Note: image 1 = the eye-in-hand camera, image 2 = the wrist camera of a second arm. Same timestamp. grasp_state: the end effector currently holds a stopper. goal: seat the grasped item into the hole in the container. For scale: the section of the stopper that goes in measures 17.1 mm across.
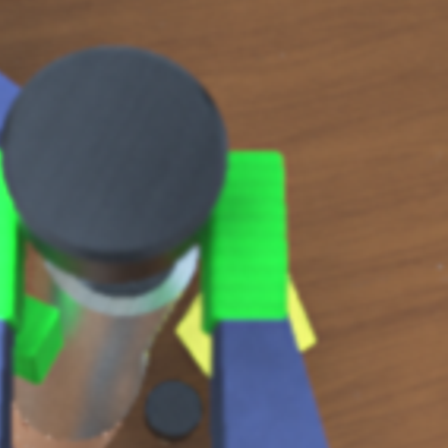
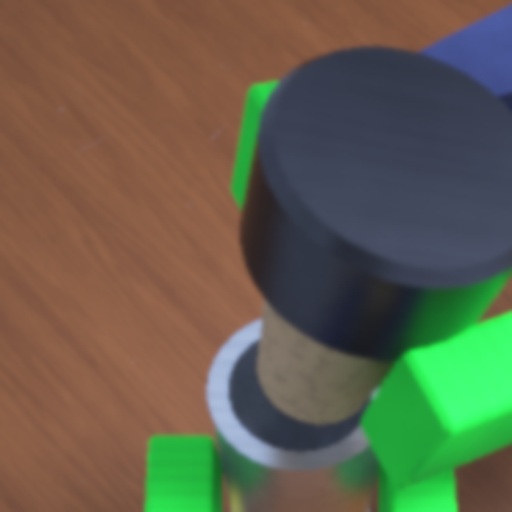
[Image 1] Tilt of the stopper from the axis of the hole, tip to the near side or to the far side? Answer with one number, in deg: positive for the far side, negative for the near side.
12
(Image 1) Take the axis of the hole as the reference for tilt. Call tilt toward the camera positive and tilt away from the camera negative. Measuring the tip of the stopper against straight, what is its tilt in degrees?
-12°
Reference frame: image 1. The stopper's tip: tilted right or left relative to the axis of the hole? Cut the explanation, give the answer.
right
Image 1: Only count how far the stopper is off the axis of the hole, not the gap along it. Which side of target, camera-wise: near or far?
Near.
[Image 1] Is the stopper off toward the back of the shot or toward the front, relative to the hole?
Toward the front
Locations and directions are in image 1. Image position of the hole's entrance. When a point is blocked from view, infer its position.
(120, 240)
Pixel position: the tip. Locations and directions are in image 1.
(113, 232)
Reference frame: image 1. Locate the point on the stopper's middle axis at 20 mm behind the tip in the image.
(113, 187)
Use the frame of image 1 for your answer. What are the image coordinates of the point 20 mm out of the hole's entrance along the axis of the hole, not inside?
(143, 175)
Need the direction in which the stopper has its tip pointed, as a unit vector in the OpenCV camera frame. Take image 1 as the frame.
[0.00, 0.24, 0.97]
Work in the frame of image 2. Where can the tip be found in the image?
(314, 371)
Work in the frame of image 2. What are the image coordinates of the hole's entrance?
(300, 387)
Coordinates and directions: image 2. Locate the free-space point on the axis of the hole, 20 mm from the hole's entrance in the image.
(300, 278)
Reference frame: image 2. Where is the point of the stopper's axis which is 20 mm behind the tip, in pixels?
(363, 261)
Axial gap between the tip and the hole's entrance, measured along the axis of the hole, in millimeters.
5.0 mm
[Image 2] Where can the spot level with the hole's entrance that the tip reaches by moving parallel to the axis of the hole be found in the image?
(314, 394)
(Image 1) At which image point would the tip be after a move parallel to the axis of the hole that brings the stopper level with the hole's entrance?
(108, 246)
